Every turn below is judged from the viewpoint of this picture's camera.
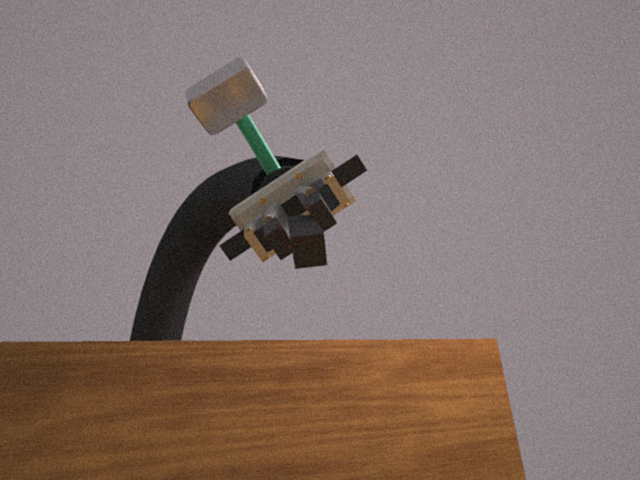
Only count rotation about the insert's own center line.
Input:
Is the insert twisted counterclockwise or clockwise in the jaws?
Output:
clockwise
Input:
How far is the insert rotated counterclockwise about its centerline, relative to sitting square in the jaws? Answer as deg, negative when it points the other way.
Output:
-27
